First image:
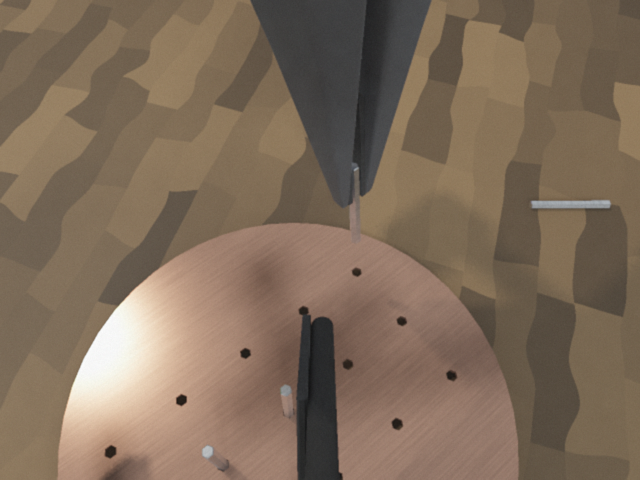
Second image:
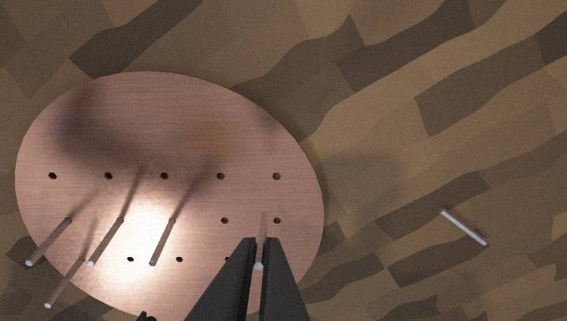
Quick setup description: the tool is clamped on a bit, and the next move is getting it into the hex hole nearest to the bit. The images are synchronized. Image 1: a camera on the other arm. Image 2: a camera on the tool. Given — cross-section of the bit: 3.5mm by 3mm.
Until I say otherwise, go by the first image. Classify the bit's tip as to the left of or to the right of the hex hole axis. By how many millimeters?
Left, 2.4 mm

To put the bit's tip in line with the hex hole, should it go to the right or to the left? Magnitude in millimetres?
Right, 2.4 mm

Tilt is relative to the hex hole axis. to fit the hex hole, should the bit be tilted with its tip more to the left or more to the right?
left

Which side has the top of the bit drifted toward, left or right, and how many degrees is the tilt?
Left, 7°

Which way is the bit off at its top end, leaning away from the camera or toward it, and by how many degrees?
Away from the camera, 7°

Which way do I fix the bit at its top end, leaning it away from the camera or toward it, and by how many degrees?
Toward the camera, 7°

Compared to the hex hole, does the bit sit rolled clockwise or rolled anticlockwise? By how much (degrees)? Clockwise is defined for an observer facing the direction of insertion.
Hard to tell from this view: somewhere between 15° clockwise and 13° anticlockwise. A closer look or another angle would help.

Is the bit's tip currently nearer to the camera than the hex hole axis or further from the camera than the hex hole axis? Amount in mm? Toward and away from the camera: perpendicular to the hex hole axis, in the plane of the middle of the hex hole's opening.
Nearer, 3.2 mm

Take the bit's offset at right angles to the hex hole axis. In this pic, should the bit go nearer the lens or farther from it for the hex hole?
Farther
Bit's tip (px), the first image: (355, 240)
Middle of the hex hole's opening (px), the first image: (356, 272)
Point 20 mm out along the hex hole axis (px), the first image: (361, 246)
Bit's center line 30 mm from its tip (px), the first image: (353, 174)
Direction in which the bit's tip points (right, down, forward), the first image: [0.08, 0.62, 0.78]
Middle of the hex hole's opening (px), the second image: (276, 176)
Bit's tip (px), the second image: (264, 214)
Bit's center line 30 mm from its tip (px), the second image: (259, 260)
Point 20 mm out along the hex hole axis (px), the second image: (275, 201)
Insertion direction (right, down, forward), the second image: [0.00, -0.46, 0.89]
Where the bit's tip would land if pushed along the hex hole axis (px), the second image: (267, 176)
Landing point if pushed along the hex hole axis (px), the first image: (349, 278)

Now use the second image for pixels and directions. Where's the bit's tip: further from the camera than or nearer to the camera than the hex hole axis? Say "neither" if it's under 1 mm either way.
neither

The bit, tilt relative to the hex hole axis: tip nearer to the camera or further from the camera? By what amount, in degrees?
Further, 10°

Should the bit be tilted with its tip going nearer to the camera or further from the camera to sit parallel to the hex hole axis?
Nearer
